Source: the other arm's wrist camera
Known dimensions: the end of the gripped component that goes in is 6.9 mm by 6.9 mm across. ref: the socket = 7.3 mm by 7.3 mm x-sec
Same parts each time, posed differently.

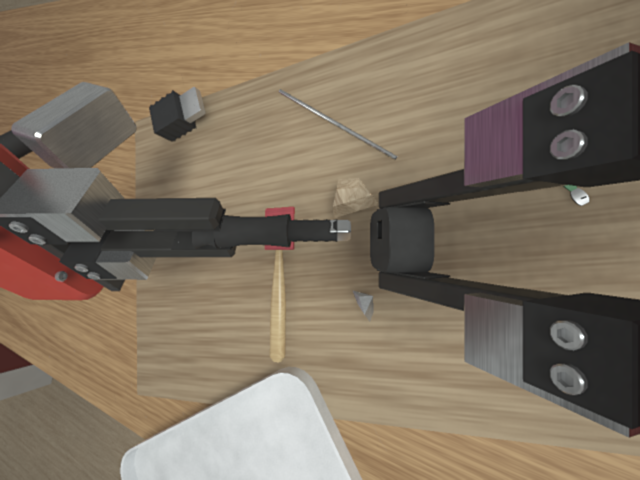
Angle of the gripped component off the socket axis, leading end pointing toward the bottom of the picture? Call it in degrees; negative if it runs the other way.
-0.4

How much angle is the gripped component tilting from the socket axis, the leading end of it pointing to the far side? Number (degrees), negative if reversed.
-5.9

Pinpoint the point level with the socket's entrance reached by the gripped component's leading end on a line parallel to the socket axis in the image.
(374, 230)

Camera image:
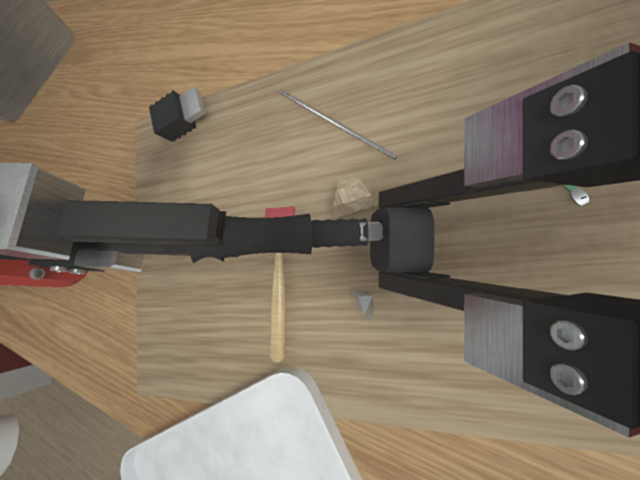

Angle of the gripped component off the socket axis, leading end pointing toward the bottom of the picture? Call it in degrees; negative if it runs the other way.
-1.9

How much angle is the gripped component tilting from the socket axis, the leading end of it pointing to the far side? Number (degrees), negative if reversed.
5.5

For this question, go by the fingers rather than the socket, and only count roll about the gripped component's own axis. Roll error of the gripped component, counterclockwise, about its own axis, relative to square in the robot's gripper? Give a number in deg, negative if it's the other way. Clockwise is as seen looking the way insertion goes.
-10.9

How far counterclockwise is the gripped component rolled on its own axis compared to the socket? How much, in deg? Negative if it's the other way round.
2.6

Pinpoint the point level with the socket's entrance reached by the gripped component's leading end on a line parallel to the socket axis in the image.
(383, 231)

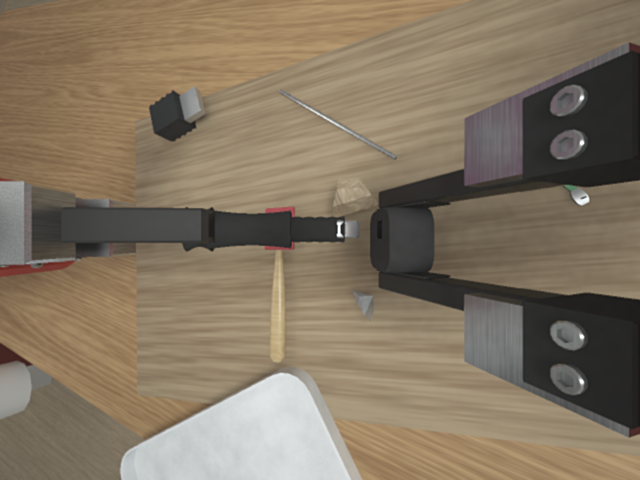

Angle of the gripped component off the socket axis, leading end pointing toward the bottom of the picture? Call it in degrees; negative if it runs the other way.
0.0

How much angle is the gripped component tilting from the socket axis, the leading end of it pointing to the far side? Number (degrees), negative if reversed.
0.0

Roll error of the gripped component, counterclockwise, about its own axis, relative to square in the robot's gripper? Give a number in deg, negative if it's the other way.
0.0

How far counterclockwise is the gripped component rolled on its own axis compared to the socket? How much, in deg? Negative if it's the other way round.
0.0

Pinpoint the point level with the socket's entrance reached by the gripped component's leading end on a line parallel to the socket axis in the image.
(379, 229)
